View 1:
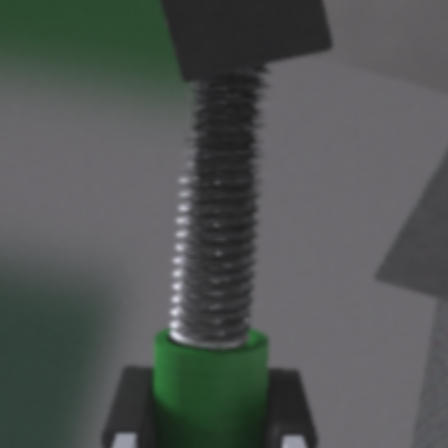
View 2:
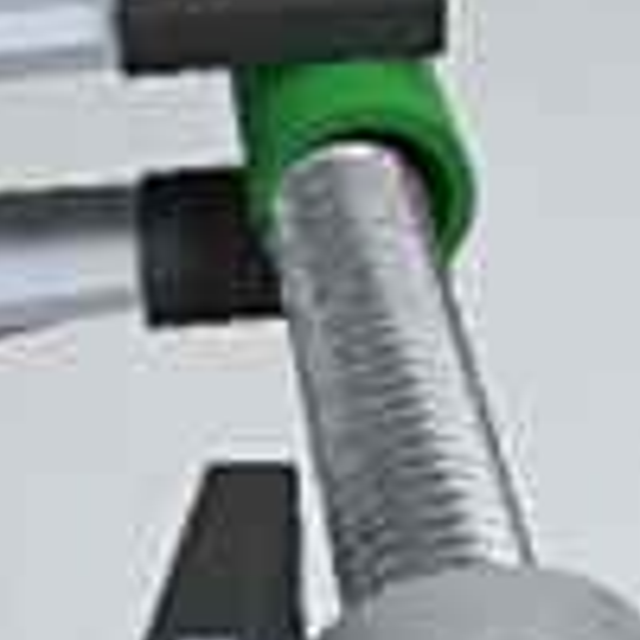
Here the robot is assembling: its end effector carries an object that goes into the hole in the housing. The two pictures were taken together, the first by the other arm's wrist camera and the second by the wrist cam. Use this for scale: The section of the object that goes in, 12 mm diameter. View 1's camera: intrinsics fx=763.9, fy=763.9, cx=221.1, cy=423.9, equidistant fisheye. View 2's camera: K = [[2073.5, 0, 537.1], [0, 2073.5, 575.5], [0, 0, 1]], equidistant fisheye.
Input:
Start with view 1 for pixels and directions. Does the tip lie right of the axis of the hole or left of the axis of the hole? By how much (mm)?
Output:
left, 0.2 mm

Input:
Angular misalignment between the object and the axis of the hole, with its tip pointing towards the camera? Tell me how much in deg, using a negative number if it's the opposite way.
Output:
0

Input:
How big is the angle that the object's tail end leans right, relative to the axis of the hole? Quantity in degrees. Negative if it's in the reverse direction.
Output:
3

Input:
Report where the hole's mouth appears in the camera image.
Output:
[211, 338]

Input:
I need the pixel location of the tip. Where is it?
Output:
[210, 338]

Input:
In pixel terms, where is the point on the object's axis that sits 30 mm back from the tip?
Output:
[225, 132]

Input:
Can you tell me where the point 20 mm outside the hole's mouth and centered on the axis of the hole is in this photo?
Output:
[213, 204]

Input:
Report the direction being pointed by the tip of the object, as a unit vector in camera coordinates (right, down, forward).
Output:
[-0.07, 0.92, 0.38]

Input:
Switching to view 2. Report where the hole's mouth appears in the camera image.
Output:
[366, 205]

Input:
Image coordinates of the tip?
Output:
[345, 208]

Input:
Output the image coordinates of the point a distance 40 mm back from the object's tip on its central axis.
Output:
[429, 551]

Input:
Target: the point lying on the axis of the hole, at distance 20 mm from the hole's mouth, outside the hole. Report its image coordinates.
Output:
[405, 344]

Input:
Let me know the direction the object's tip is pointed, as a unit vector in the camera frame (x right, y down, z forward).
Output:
[-0.20, -0.66, 0.73]

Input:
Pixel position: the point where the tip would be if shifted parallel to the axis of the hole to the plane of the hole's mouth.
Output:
[344, 205]

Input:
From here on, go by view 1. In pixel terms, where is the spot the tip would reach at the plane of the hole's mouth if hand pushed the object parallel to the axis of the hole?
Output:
[210, 341]

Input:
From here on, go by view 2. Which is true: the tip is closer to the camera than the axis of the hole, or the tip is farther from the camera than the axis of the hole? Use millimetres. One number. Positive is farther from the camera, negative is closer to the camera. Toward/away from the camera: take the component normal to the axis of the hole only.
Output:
-0.5
